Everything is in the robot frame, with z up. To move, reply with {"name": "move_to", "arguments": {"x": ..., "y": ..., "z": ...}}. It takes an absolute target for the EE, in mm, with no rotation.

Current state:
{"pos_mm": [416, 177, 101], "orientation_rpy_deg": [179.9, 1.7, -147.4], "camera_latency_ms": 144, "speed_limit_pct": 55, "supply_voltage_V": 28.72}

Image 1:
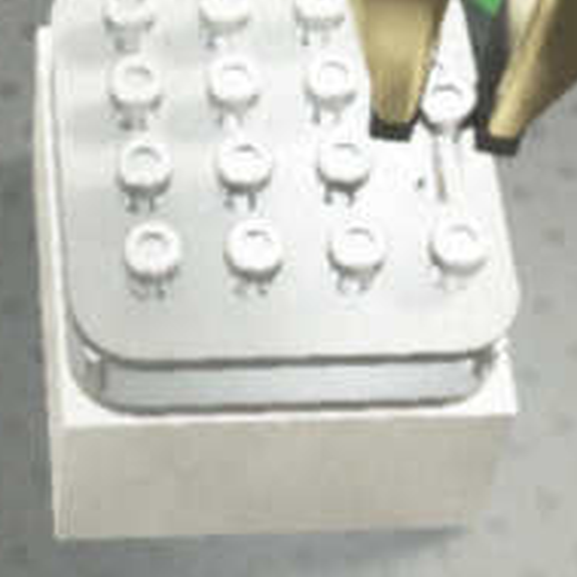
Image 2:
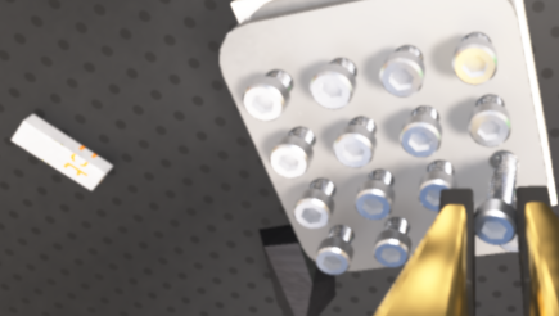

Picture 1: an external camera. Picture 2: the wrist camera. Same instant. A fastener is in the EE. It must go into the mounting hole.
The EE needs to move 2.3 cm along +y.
{"name": "move_to", "arguments": {"x": 416, "y": 200, "z": 101}}
